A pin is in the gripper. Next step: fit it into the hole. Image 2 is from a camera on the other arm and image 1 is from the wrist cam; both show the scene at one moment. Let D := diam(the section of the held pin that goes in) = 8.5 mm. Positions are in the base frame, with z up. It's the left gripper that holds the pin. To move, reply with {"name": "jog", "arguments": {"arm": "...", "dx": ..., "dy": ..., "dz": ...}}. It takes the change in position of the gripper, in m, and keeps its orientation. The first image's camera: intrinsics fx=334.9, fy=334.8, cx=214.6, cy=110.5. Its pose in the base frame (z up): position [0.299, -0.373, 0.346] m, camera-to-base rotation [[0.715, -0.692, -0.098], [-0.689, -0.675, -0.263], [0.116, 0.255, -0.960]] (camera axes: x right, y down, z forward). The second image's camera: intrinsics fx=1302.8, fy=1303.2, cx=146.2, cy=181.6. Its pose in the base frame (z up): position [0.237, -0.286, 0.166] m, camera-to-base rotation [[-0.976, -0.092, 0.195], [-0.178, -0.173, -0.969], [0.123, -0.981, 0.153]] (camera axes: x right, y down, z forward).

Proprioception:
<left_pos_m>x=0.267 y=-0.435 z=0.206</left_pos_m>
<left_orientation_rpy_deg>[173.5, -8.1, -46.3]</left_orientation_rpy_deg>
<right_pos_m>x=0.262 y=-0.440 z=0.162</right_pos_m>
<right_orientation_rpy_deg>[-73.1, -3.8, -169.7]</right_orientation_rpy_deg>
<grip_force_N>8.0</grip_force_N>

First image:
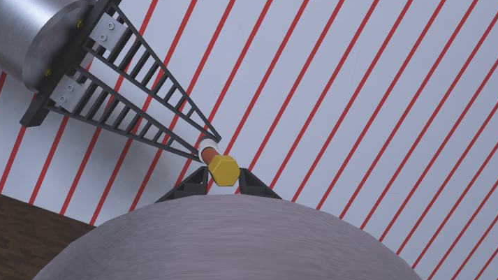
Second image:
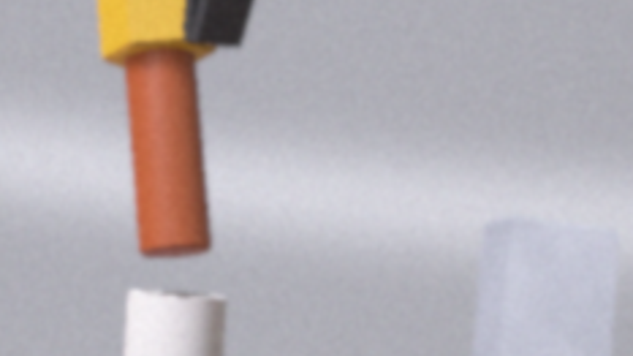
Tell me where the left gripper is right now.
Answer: x=0.267 y=-0.435 z=0.206

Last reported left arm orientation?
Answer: [173.5, -8.1, -46.3]
